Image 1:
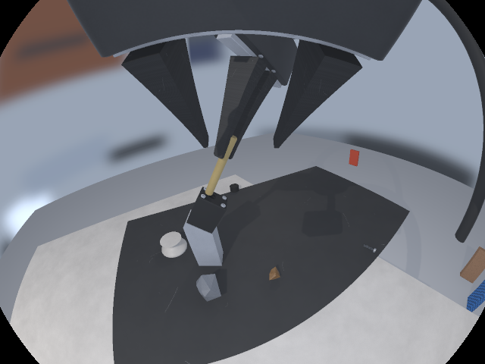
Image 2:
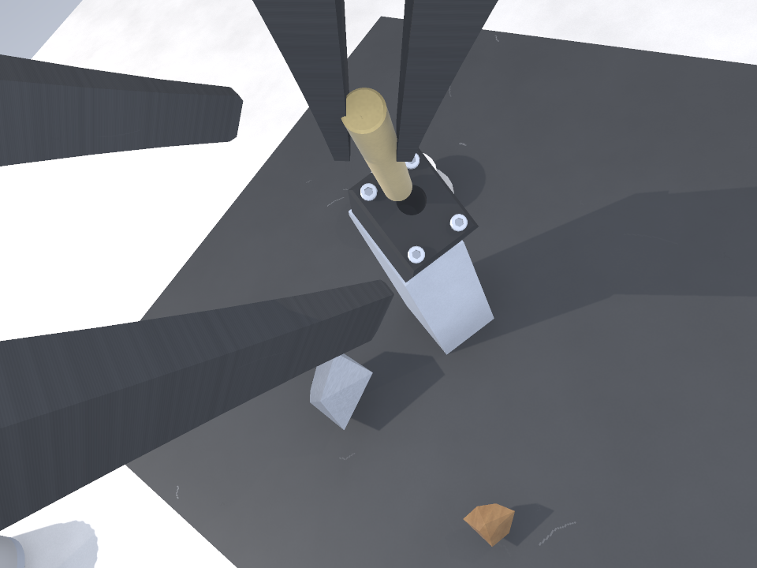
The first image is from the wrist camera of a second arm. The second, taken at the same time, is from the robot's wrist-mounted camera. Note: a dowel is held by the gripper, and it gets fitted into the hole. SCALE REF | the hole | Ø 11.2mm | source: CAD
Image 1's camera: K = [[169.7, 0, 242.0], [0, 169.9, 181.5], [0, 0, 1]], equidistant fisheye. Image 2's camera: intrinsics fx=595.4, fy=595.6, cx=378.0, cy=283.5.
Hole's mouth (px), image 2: (411, 199)
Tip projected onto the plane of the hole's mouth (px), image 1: (207, 194)
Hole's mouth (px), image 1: (212, 196)
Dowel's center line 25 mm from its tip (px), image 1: (214, 178)
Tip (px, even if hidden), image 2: (397, 187)
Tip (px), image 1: (208, 193)
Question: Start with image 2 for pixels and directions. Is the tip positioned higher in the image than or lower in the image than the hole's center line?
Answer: Higher
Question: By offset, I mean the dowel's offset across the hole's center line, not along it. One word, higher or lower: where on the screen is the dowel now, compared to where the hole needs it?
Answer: higher
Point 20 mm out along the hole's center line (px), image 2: (415, 188)
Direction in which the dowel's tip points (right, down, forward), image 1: [-0.41, 0.77, 0.48]
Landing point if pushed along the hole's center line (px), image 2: (397, 188)
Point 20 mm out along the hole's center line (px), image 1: (218, 184)
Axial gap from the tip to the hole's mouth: 3.0 mm
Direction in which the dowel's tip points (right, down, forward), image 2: [0.13, 0.05, 0.99]
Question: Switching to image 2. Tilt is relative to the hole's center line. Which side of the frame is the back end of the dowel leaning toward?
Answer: Left
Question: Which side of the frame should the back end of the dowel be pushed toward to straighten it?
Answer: Right
